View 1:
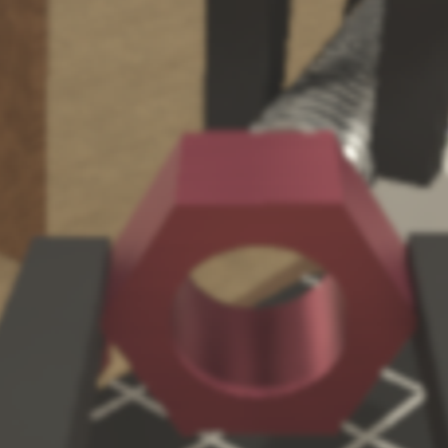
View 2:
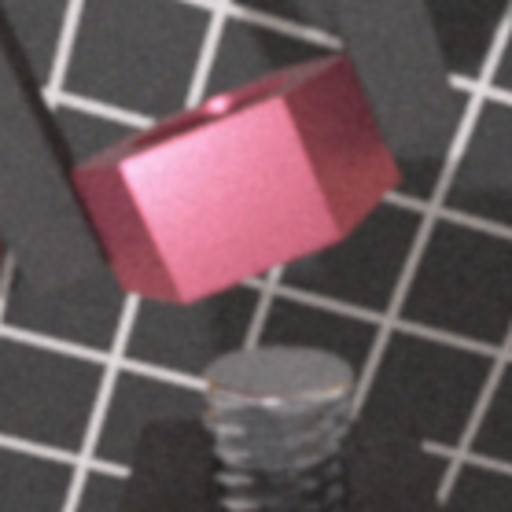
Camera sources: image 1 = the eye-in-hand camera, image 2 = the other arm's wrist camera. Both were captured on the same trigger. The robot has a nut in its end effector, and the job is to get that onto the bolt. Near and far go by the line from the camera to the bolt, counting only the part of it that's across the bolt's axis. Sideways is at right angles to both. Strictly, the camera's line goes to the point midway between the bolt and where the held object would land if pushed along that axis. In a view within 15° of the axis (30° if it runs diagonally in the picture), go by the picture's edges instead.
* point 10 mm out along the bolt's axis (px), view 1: x=267, y=220
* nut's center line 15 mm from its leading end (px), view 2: x=213, y=127
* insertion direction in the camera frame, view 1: [0.37, -0.36, 0.86]
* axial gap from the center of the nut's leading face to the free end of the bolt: 18 mm
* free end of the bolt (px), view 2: x=278, y=369
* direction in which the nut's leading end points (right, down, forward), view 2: [0.39, 0.90, 0.21]
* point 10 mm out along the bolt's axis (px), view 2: x=278, y=294
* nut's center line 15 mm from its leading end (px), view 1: x=259, y=313
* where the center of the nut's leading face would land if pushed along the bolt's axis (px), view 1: x=307, y=173

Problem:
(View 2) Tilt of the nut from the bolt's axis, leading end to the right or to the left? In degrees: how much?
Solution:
right, 23°

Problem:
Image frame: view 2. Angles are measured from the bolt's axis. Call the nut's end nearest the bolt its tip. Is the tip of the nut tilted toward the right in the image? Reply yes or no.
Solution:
yes
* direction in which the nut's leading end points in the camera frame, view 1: [-0.02, -0.38, 0.93]
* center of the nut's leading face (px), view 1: x=258, y=240
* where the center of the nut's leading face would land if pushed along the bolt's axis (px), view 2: x=262, y=375
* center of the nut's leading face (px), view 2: x=262, y=238
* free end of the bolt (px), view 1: x=293, y=184
